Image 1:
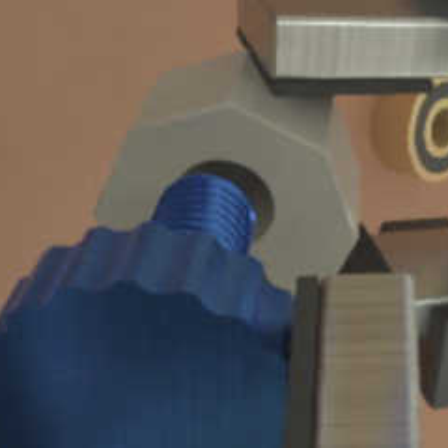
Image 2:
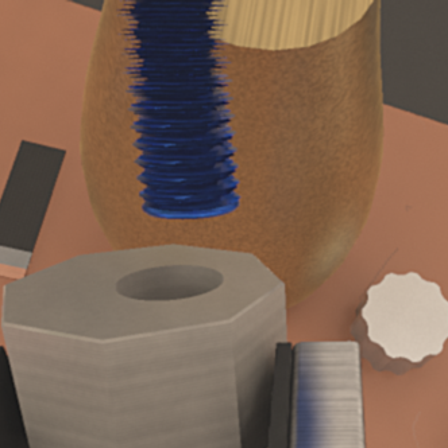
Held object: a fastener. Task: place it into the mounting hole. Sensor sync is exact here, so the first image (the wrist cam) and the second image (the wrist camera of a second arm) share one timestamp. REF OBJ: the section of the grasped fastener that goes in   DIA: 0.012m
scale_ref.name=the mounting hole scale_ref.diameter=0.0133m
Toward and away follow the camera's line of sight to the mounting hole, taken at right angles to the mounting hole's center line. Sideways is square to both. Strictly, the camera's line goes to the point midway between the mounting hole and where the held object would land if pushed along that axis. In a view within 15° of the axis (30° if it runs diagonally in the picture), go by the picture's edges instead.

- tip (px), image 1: (206, 215)
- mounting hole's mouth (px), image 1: (223, 206)
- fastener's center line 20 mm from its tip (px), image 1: (176, 308)
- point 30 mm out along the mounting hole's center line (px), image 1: (183, 341)
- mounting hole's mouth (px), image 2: (170, 281)
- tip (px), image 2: (191, 208)
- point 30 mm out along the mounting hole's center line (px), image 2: (138, 16)
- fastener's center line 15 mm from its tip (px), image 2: (178, 75)
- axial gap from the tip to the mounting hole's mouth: 9 mm
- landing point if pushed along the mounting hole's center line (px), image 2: (198, 279)
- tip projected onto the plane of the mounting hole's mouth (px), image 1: (217, 182)
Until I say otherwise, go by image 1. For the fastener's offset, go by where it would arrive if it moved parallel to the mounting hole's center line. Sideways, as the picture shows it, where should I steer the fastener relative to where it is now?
Further right
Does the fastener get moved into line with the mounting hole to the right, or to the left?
right
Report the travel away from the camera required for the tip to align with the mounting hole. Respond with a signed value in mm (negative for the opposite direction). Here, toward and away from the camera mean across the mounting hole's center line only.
3
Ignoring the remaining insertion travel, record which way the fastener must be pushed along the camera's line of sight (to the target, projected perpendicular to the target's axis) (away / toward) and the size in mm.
Away, 3 mm
